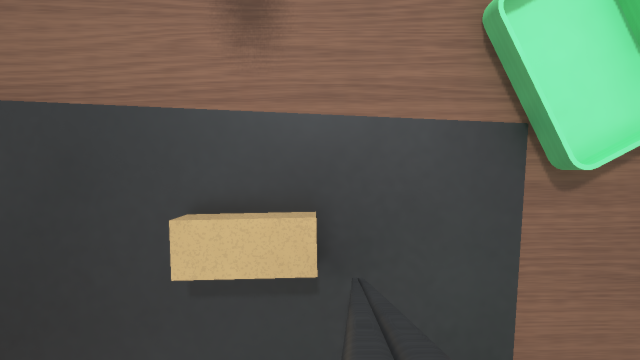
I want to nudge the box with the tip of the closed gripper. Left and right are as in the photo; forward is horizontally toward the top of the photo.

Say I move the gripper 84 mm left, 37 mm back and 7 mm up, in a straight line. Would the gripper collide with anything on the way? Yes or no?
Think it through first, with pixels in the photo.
Path of the gripper's tip: (357, 284) to (216, 351)
Height above the table: 12 mm to 19 mm
Nothing is in the way.
Answer: No

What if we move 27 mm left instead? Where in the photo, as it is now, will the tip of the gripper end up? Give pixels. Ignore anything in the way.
(312, 284)

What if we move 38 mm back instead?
(356, 345)
